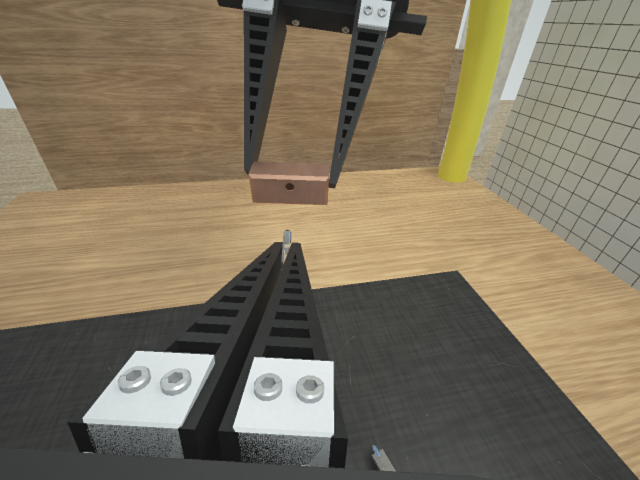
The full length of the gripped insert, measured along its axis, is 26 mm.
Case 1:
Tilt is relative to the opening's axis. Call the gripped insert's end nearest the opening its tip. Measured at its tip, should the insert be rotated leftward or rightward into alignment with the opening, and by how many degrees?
Rightward, 3°

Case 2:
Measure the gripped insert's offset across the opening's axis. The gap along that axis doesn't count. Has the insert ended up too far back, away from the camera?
Yes

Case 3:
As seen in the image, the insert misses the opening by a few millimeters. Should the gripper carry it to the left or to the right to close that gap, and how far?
To the left, 2.9 mm

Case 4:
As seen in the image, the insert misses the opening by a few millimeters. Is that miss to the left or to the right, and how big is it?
To the right, 2.9 mm

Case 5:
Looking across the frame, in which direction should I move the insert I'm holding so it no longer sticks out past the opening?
To the left.
